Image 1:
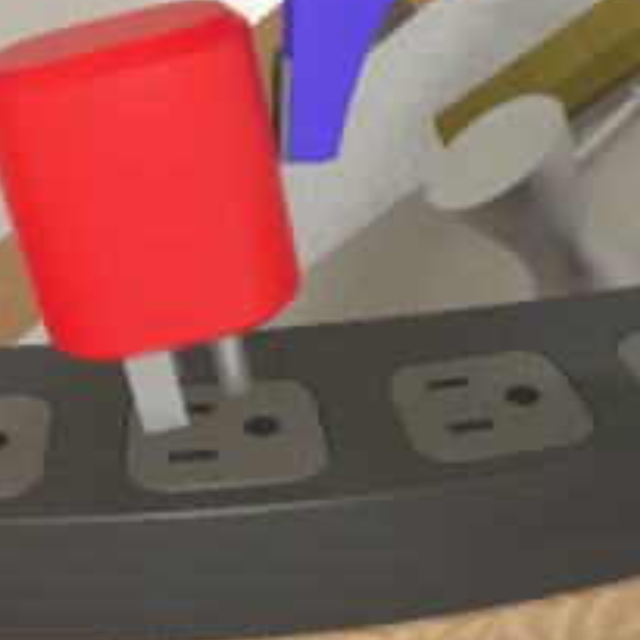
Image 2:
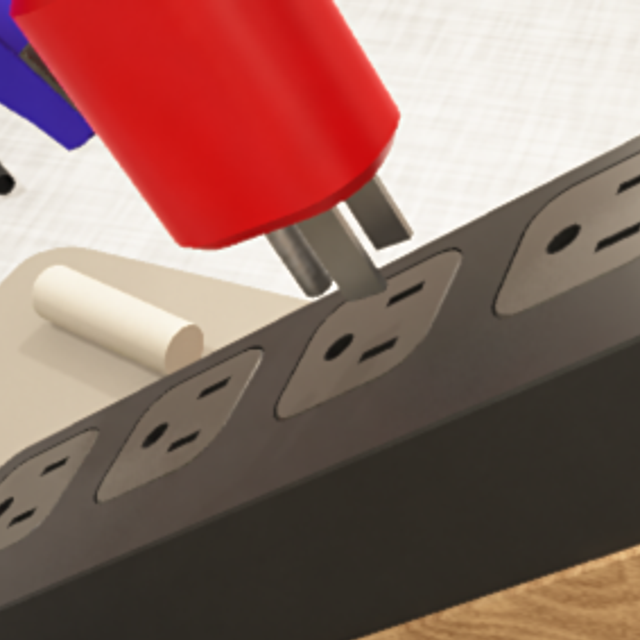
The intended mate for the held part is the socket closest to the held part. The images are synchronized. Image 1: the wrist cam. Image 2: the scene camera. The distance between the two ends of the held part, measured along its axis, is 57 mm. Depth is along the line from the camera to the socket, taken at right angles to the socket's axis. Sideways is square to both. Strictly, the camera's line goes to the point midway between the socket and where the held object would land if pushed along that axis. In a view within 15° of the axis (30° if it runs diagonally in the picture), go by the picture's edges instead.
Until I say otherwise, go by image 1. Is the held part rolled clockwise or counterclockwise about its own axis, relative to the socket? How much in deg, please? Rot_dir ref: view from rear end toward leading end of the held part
Counterclockwise, 2.3°
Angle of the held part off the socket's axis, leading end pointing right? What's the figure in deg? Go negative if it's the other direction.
8.5
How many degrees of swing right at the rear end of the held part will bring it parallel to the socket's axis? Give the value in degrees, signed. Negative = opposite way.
8.5
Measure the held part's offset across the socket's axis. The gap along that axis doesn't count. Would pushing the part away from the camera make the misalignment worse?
No
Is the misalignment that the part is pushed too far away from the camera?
No
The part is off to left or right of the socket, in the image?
Left
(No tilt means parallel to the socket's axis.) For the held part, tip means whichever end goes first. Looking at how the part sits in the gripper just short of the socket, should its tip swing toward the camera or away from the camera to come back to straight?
Its tip should swing 1.9° toward the camera.
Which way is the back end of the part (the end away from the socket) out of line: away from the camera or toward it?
Toward it
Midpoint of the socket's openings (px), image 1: [224, 429]
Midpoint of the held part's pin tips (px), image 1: [199, 396]
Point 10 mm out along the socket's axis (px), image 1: [221, 375]
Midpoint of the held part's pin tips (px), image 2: [353, 278]
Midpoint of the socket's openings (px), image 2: [366, 333]
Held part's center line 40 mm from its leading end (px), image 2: [193, 36]
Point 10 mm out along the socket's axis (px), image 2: [321, 283]
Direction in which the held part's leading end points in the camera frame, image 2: [0.46, 0.70, 0.54]
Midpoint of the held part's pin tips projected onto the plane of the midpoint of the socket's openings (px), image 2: [388, 317]
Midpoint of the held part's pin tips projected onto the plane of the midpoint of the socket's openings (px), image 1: [202, 437]
